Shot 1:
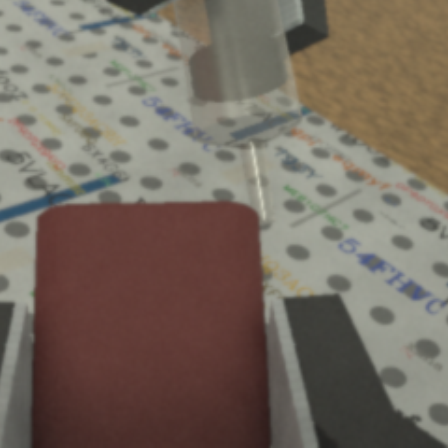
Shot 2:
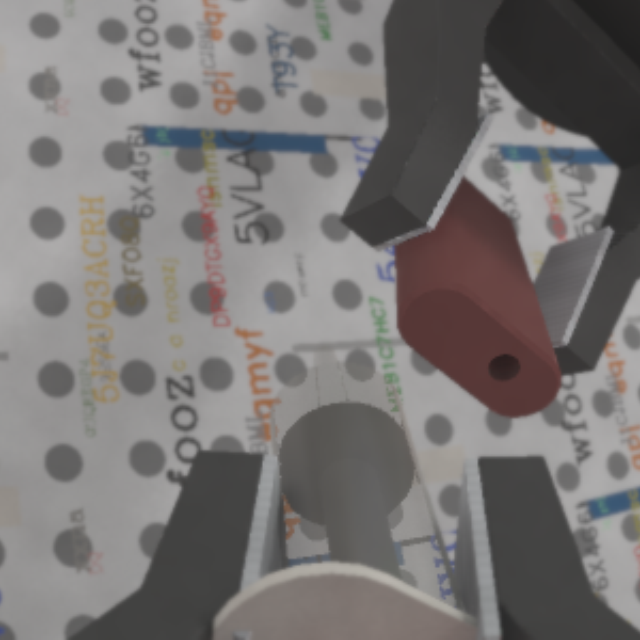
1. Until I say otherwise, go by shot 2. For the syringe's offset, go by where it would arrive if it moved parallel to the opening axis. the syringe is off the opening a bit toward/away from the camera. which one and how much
toward, 6.5 mm

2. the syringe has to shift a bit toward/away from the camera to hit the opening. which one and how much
away, 6.5 mm

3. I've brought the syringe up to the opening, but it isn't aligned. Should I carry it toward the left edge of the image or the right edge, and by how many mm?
The right edge, 29.1 mm

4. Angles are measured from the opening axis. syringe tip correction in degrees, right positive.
9

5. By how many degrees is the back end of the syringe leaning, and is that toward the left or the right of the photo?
9°, toward the right.
